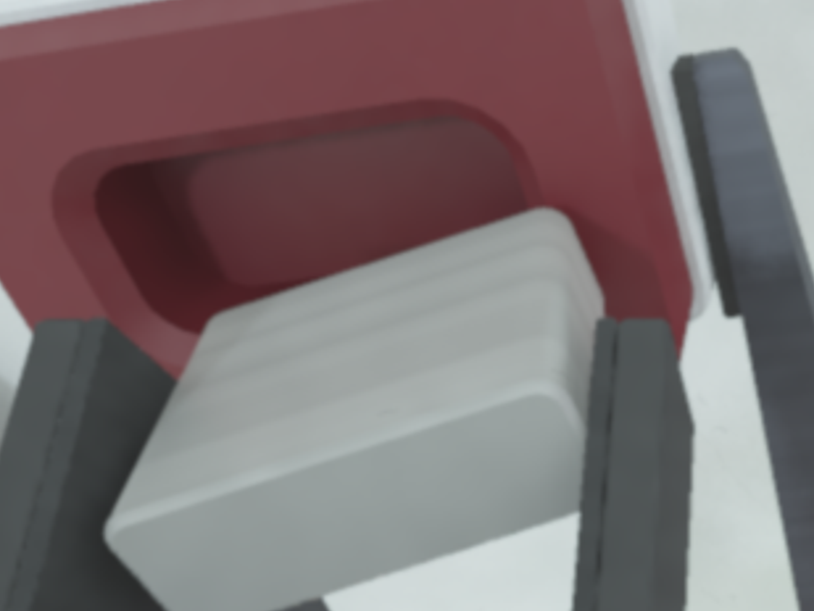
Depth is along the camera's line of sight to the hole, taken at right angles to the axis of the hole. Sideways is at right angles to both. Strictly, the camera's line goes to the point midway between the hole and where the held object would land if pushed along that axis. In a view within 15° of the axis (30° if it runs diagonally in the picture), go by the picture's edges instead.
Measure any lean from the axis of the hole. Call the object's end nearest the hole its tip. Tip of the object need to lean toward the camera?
Yes
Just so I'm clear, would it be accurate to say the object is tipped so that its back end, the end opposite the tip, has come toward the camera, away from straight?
Yes
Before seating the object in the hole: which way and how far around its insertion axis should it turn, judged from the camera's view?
clockwise 6.3°
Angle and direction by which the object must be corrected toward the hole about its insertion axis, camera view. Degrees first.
6.3° clockwise
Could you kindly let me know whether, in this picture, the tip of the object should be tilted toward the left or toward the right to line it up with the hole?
The tip should be tilted toward the right.
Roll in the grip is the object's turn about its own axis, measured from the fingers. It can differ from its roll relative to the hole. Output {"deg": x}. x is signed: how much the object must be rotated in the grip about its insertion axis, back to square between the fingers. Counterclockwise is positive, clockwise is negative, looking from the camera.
{"deg": -15.0}
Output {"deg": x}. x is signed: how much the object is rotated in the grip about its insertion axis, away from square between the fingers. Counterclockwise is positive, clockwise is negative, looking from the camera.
{"deg": 15.0}
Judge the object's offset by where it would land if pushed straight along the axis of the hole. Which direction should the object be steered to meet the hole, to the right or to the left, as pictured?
It should be steered to the left.
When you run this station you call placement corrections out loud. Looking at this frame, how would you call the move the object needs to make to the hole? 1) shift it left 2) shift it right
1
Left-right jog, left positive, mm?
8.4 mm
